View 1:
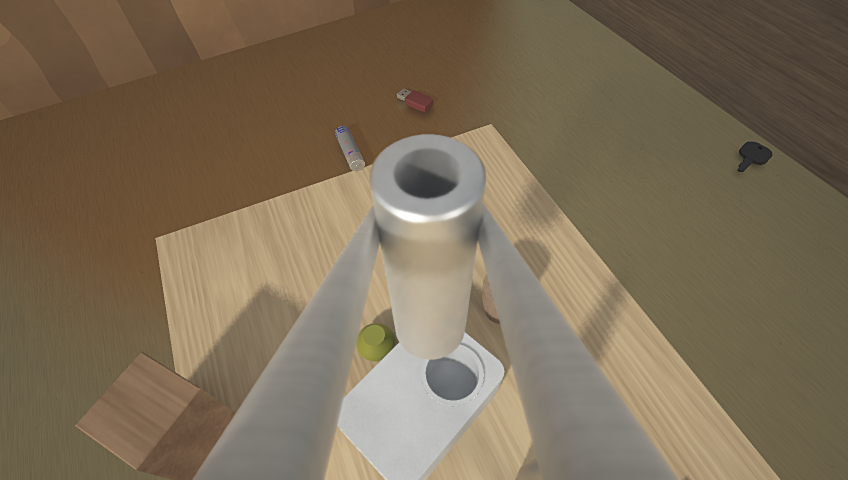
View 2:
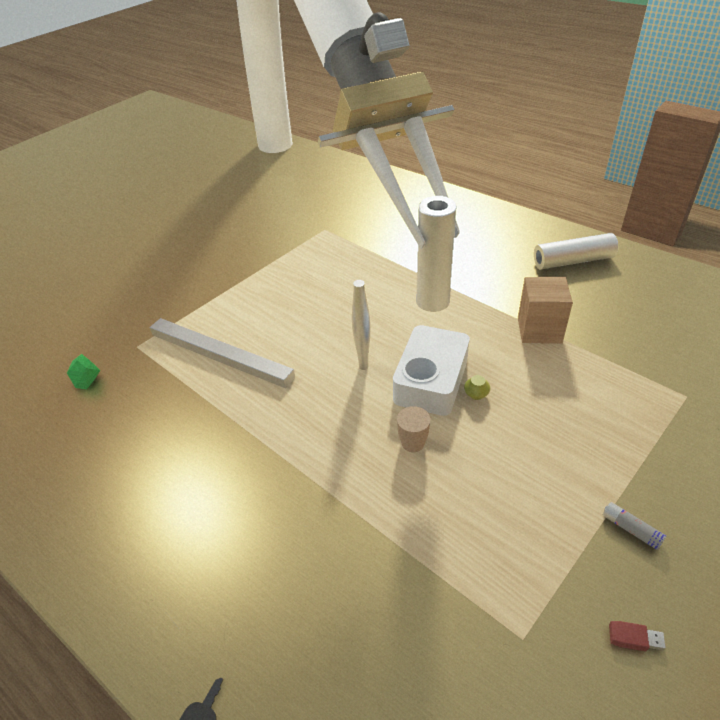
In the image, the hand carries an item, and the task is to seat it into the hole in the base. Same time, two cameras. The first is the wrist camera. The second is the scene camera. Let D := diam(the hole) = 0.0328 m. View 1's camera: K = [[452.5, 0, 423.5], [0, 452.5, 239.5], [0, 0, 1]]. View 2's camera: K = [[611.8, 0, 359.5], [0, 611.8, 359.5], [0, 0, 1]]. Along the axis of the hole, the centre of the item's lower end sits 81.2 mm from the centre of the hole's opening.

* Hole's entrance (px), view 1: [452, 373]
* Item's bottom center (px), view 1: [430, 325]
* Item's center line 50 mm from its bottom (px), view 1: [429, 270]
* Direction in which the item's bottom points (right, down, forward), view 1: [0.02, 0.57, 0.82]
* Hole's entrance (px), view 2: [420, 368]
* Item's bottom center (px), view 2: [432, 301]
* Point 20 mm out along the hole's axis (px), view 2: [421, 354]
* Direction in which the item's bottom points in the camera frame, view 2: [0.05, 0.72, 0.70]
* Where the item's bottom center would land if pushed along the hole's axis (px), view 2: [430, 362]
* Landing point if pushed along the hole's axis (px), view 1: [431, 380]

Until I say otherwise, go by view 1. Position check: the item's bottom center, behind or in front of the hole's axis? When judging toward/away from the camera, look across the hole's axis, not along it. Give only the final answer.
In front

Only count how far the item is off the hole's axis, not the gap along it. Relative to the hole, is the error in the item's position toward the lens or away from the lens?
Toward the lens
